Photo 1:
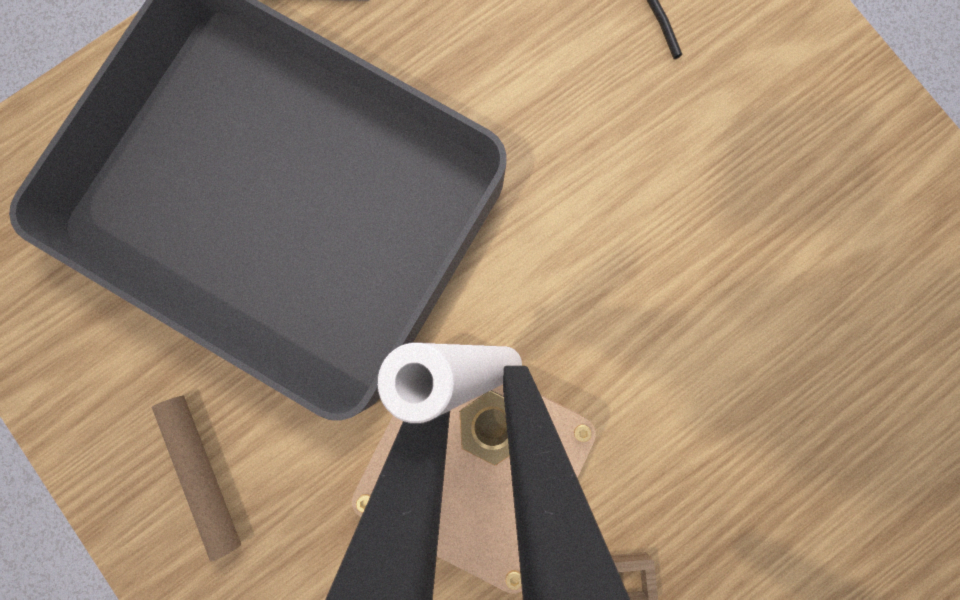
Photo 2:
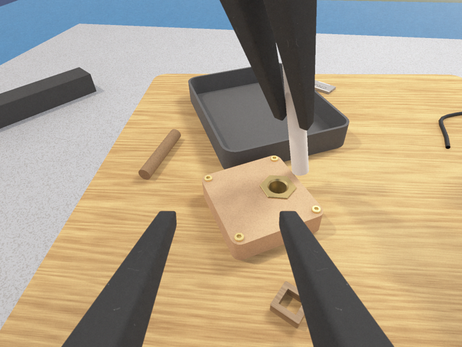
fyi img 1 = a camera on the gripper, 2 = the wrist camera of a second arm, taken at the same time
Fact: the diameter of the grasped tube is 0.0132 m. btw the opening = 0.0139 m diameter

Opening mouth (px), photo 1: (492, 428)
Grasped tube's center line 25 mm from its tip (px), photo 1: (493, 366)
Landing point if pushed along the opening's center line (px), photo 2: (300, 172)
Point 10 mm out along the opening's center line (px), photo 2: (278, 176)
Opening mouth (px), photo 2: (278, 186)
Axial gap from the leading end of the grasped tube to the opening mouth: 1.5 mm
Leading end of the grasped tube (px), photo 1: (504, 363)
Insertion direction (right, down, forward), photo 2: [0.04, 0.74, 0.67]
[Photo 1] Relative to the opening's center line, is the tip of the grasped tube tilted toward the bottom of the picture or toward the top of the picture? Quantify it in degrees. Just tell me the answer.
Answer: 0°
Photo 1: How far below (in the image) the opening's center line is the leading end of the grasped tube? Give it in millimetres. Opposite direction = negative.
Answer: -24.3
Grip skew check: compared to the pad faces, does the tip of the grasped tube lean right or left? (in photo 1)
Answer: Right
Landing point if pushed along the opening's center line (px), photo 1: (504, 363)
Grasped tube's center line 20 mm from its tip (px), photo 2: (298, 149)
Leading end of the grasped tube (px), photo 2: (300, 170)
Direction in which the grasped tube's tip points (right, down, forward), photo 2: [0.19, 0.81, 0.55]
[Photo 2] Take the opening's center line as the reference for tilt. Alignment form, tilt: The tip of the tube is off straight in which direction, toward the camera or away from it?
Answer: The tip is off straight by 6° toward the camera.
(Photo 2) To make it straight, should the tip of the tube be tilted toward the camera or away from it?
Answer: The tip should be tilted 6° away from the camera.
